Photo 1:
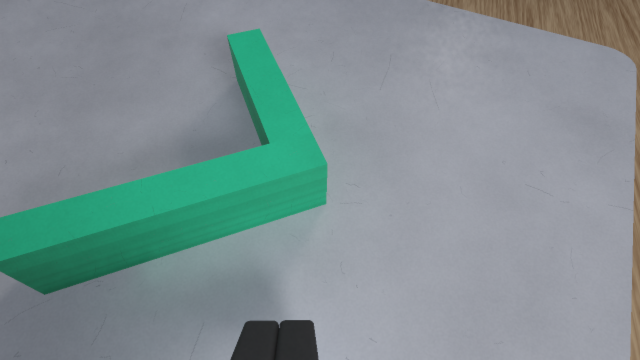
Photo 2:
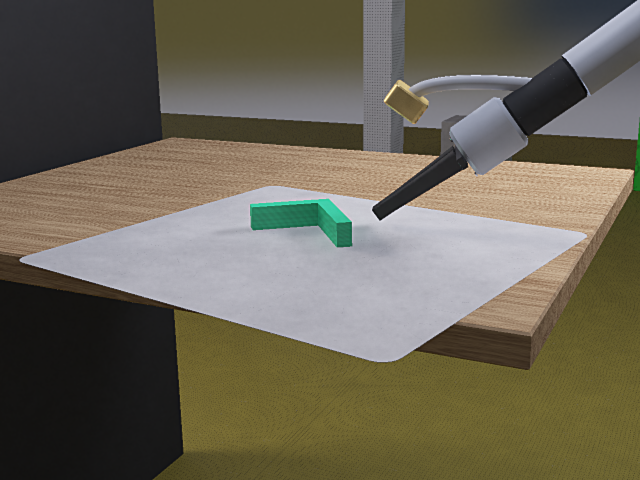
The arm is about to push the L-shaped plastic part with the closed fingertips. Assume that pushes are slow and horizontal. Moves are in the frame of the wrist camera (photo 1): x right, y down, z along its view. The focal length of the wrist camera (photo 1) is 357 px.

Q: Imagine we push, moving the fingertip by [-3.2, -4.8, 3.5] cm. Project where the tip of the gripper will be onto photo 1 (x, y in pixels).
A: [202, 168]

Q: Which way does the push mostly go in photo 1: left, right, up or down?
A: up

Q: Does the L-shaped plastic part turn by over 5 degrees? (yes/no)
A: yes
